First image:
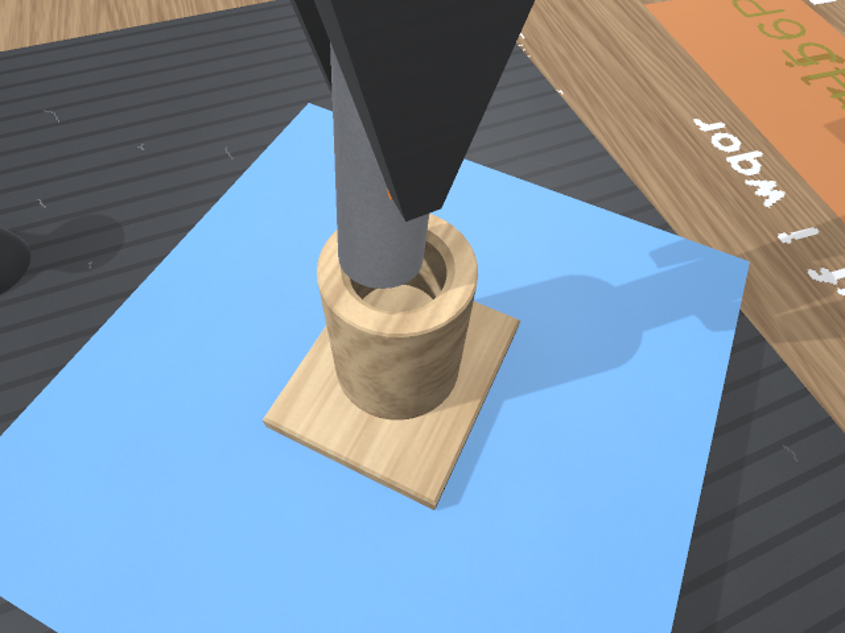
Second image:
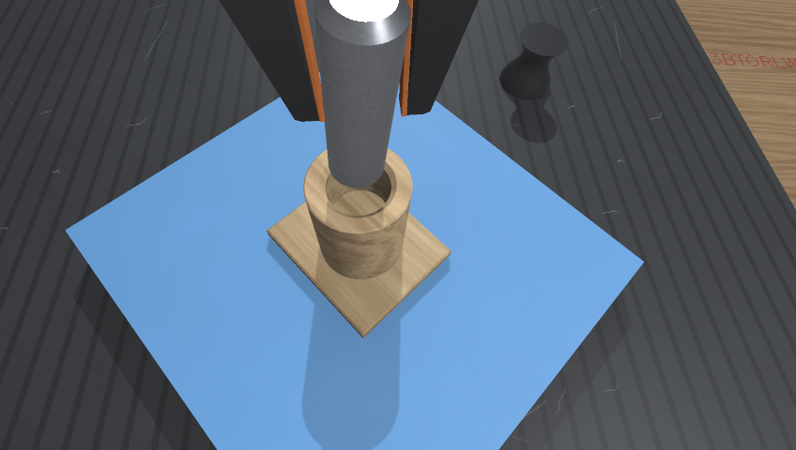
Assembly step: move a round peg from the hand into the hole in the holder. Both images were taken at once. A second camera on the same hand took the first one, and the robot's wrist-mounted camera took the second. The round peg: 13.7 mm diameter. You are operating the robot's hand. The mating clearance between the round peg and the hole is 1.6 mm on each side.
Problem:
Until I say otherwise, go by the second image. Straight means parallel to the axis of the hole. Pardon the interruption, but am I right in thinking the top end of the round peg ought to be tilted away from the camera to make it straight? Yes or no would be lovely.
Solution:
Yes

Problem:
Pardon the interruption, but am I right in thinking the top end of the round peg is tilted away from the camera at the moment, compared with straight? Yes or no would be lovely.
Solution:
No

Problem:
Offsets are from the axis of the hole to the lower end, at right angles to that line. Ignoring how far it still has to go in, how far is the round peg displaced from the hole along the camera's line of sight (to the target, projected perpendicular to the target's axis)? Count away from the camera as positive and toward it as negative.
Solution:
+3.2 mm

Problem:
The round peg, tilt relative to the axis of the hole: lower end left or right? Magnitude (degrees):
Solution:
left, 3 deg

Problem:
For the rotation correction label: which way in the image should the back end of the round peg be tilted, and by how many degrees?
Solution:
Left, 3°

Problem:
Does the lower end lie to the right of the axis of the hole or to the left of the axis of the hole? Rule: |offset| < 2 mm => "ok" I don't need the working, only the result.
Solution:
ok

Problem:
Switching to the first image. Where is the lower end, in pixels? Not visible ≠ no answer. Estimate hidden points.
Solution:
(380, 264)

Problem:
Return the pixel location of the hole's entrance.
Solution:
(398, 266)

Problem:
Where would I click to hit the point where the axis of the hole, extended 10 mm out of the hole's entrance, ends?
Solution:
(398, 227)

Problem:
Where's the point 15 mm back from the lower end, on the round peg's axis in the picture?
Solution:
(384, 193)

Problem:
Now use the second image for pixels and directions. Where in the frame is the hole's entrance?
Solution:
(358, 183)

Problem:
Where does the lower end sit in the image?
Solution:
(356, 167)

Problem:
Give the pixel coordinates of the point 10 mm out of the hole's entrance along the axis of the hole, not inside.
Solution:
(356, 160)

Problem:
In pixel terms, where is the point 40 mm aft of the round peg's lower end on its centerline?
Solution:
(362, 35)

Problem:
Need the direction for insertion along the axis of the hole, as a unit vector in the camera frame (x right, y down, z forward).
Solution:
[-0.04, 0.44, 0.90]

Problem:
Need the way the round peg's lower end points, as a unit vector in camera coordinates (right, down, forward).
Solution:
[-0.10, 0.36, 0.93]

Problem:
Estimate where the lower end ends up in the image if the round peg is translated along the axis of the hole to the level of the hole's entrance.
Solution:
(356, 172)

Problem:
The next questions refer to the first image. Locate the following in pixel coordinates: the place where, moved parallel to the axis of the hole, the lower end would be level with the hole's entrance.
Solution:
(380, 273)
